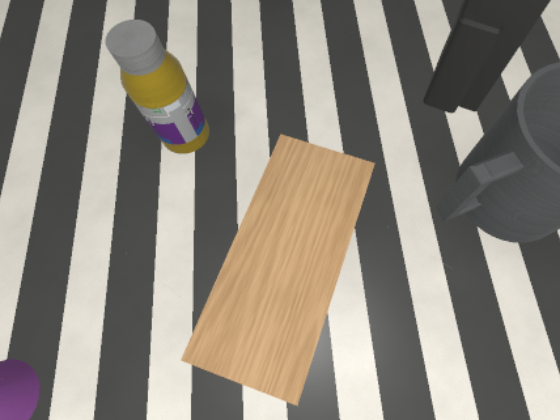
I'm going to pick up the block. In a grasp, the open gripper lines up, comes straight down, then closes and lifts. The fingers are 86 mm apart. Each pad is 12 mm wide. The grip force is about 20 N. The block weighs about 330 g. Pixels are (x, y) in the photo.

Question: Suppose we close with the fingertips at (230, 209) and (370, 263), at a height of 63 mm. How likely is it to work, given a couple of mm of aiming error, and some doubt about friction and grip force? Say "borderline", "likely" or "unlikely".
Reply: borderline
